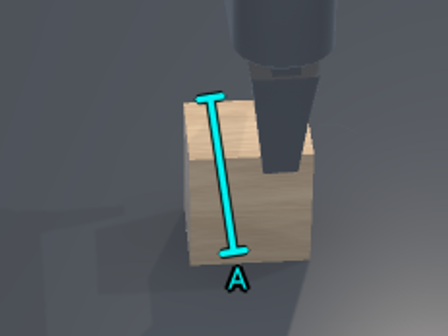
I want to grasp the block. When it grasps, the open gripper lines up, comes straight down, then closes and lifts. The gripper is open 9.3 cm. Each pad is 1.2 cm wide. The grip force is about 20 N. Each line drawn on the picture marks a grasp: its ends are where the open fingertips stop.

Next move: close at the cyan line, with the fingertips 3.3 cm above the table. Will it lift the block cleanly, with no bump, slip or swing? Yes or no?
Yes
